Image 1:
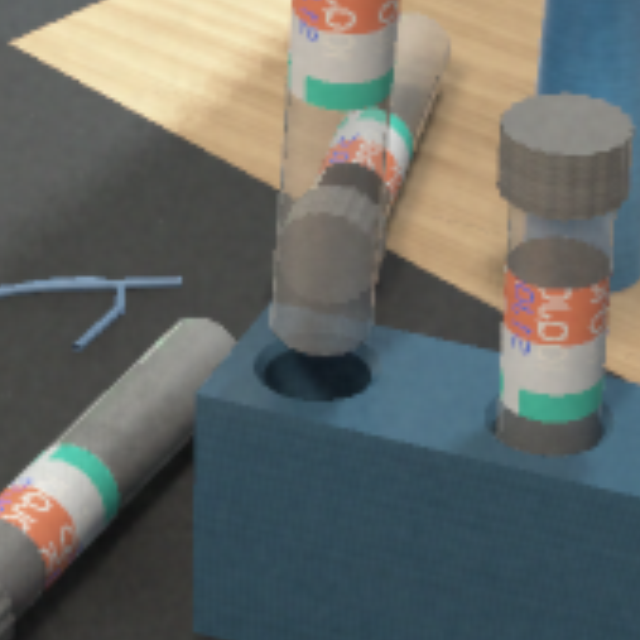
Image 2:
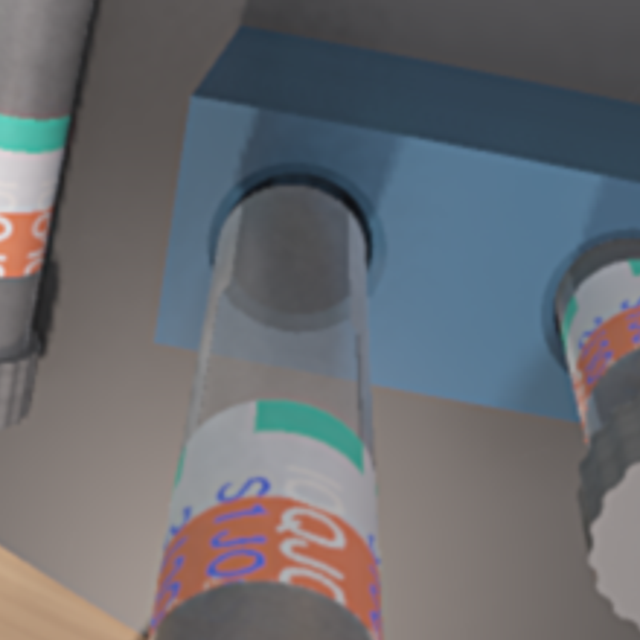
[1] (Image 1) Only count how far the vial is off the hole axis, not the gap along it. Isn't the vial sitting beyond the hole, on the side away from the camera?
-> Yes

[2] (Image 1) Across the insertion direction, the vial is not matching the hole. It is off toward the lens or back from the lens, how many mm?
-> Back from the lens, 2.2 mm.

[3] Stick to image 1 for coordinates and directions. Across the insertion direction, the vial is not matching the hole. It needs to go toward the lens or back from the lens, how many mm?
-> Toward the lens, 2.2 mm.

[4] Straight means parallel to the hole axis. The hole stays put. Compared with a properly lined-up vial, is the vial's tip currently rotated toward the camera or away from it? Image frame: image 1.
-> The tip is rotated 5° away from the camera.

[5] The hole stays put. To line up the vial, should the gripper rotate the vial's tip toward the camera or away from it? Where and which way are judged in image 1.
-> Rotate the tip 5° toward the camera.

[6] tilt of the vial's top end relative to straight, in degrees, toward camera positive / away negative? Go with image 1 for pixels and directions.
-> +5°

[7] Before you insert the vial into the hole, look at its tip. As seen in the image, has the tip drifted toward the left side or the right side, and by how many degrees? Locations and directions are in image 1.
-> The left side, 2 degrees

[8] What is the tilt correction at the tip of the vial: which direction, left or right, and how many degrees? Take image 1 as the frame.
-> Right, 2°
